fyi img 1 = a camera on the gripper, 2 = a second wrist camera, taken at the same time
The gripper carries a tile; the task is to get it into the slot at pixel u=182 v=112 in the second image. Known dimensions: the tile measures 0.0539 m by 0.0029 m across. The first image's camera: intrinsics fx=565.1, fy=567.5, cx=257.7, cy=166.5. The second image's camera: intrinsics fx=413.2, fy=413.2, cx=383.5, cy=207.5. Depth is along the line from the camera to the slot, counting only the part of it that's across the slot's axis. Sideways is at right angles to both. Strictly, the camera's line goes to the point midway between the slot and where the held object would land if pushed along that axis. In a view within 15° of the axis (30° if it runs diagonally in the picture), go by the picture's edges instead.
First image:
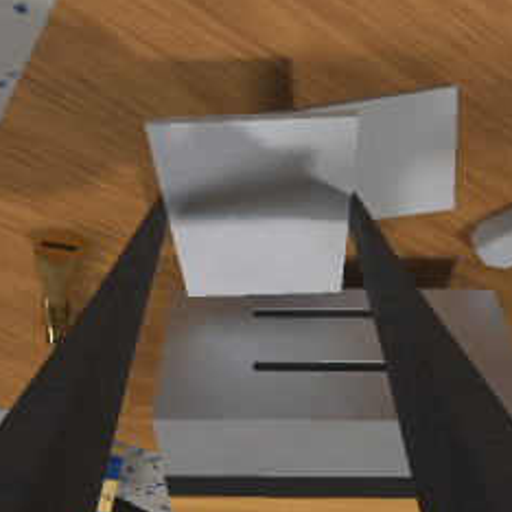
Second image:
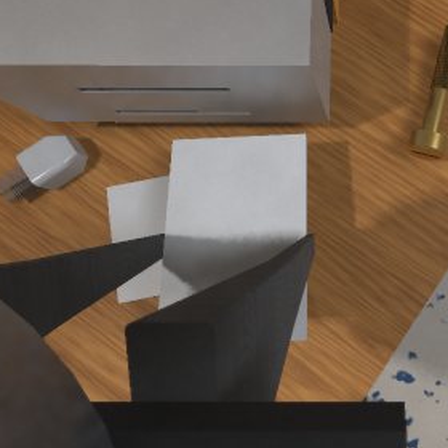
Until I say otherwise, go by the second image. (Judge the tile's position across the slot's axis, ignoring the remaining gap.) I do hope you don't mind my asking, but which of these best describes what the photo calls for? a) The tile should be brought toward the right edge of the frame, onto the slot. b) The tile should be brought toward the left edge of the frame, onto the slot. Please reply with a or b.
b
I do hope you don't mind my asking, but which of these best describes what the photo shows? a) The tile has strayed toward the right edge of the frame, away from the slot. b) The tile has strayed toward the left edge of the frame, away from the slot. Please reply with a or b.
a
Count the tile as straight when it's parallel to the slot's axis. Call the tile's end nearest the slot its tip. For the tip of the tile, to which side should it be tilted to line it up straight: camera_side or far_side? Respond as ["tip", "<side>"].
["tip", "camera_side"]
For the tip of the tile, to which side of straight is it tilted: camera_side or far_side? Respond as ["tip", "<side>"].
["tip", "far_side"]
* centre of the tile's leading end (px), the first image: (264, 291)
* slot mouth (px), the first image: (328, 313)
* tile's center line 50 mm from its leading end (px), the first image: (257, 197)
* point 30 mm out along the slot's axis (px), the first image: (336, 258)
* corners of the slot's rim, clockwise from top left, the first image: (254, 309), (402, 310), (404, 317), (254, 316)
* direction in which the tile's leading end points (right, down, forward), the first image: [0.05, 0.70, 0.71]
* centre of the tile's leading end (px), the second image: (240, 137)
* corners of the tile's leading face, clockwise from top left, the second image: (172, 139), (305, 133), (306, 136), (176, 142)
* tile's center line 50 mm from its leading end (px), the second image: (235, 259)
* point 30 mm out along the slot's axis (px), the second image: (176, 184)
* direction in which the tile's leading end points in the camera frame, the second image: [-0.05, -0.97, 0.25]
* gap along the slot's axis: 10.1 mm
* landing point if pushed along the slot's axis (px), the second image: (241, 114)
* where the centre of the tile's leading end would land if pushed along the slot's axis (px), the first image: (264, 308)
